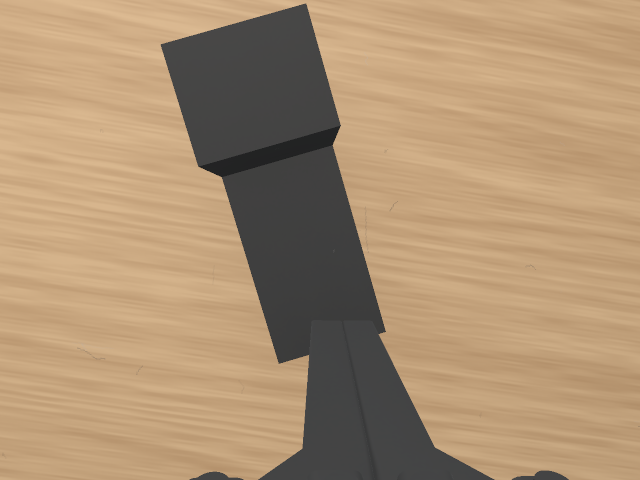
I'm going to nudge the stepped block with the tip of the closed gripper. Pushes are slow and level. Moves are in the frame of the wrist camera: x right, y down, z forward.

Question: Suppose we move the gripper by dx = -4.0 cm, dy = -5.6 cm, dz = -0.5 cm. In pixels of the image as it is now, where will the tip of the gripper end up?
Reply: (176, 136)

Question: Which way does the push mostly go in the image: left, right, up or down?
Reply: up

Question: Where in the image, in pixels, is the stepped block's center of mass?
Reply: (283, 180)

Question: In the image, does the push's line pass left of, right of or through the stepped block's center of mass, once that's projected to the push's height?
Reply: Left of it

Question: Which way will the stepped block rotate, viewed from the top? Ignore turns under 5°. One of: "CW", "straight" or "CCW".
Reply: CW
